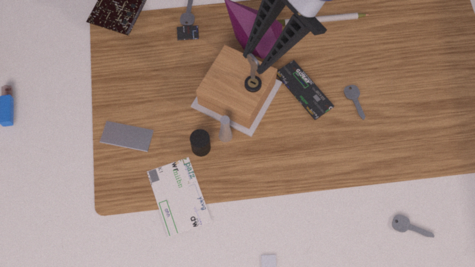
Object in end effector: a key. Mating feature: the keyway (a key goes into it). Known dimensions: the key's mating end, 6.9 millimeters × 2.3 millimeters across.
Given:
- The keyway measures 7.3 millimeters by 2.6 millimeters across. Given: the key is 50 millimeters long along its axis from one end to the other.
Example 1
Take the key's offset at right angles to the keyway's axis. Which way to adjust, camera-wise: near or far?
Near.
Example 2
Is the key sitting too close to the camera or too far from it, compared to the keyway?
Too far
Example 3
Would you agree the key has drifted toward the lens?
No
